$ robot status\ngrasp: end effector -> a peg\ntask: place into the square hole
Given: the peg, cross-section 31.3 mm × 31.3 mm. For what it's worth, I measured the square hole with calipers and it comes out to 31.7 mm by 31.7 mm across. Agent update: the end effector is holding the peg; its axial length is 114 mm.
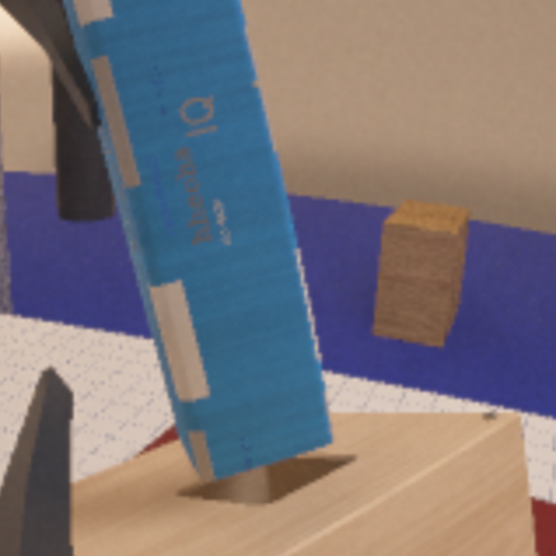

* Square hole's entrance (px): x=265, y=475
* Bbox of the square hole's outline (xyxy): [174, 452, 358, 504]
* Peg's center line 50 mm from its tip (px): x=204, y=229
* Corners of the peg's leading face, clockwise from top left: x=177, y=435, x=295, y=400, x=338, y=442, x=202, y=484
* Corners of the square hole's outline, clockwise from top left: x=174, y=493, x=266, y=452, x=358, y=456, x=265, y=504
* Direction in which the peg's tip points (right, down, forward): [0.24, 0.90, 0.37]
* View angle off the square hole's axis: 74°
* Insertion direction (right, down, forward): [0.23, 0.95, 0.20]
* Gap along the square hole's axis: 9.6 mm
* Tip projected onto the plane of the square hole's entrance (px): x=261, y=477

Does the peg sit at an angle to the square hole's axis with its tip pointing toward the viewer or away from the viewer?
Away

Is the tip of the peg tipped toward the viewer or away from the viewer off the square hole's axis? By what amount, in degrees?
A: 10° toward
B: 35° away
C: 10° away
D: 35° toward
C

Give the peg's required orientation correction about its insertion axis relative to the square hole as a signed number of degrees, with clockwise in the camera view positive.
-31°

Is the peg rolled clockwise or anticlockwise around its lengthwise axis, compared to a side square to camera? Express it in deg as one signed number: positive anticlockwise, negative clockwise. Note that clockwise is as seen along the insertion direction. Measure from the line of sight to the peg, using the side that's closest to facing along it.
10

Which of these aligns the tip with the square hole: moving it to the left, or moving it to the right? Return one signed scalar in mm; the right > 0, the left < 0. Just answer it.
1.1

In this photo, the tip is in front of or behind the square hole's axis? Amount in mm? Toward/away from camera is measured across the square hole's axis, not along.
Hard to tell from this view: somewhere between 7.0 mm in front and 7.0 mm behind. A closer look or another angle would help.
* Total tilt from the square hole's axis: 10°
